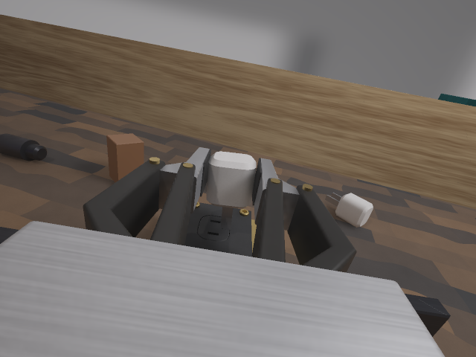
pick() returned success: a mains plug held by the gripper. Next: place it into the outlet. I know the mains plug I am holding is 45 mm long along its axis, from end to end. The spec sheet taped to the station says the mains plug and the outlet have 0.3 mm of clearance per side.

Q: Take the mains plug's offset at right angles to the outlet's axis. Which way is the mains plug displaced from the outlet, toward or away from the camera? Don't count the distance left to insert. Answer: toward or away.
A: away

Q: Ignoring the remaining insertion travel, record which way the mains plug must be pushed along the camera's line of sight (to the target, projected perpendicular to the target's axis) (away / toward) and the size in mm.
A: Toward, 2 mm

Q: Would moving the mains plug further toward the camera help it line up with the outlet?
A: Yes

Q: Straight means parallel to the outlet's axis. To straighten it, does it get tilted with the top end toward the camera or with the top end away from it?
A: Top toward

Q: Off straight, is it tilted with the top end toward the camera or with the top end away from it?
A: Top away

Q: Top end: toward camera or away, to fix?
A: toward

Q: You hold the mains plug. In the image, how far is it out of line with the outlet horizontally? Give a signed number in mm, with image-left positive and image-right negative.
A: -7 mm

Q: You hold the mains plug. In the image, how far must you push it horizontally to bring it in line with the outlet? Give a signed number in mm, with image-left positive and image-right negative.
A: +7 mm

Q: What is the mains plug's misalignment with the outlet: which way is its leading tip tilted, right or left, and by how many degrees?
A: Right, 4 degrees
